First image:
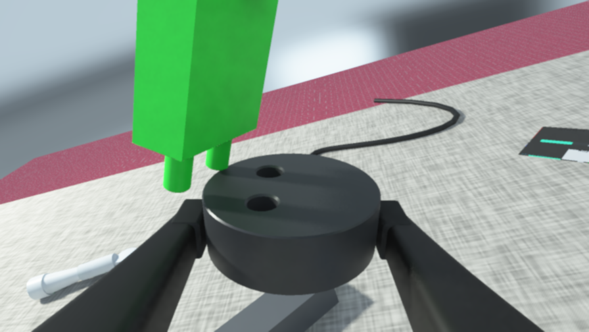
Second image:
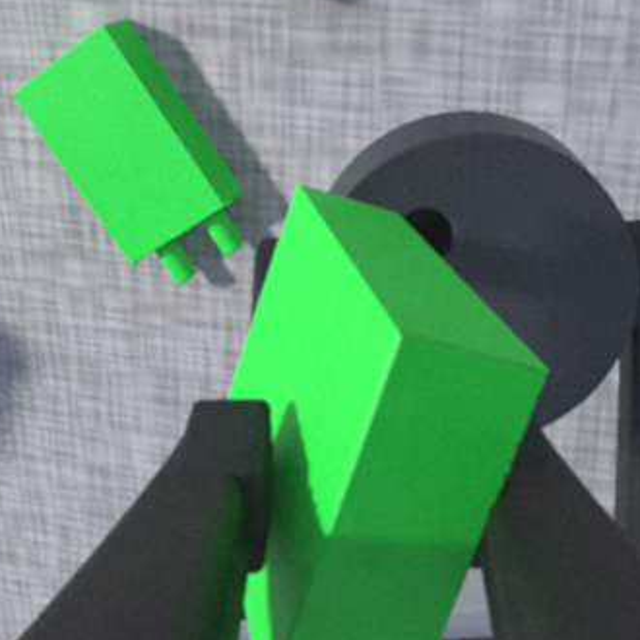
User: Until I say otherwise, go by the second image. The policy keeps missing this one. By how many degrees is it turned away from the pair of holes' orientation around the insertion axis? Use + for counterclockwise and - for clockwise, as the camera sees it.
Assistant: -20°
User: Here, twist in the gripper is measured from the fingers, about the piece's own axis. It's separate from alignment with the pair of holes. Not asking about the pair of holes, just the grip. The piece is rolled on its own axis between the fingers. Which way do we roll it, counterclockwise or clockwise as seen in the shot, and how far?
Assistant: Counterclockwise, 20°
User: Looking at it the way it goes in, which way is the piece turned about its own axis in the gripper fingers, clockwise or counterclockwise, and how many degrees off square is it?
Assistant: 20° clockwise
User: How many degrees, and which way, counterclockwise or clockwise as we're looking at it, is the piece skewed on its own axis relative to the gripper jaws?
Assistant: 20 degrees clockwise
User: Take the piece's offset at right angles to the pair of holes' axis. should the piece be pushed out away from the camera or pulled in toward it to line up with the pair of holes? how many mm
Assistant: pushed out away from the camera, 1 mm
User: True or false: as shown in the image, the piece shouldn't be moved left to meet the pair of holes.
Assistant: True
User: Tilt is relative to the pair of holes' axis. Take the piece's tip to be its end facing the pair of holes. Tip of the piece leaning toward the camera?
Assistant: No
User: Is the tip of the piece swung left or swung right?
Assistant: It's swung left.
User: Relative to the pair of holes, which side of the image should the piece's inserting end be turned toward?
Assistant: Right
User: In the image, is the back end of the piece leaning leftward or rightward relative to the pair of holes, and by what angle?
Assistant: Rightward, 11°
